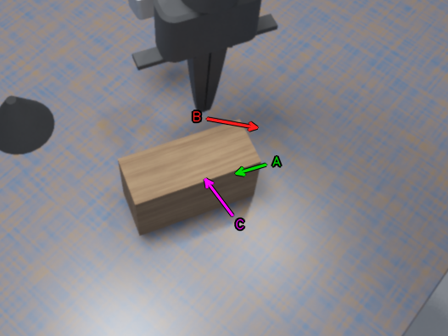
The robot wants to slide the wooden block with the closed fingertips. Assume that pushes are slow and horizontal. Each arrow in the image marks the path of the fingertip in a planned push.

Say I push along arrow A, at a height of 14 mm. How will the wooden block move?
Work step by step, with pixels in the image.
The push goes from (265, 164) to (236, 173).
In the image, it goes mostly left.
The center of mass is at (189, 177). Projected to the push's height, it's at (189, 187).
The push's line passes through the center of mass.
Pushing left, through the center of mass, slides it with almost no turn.
Answer: It slides along with almost no turn.
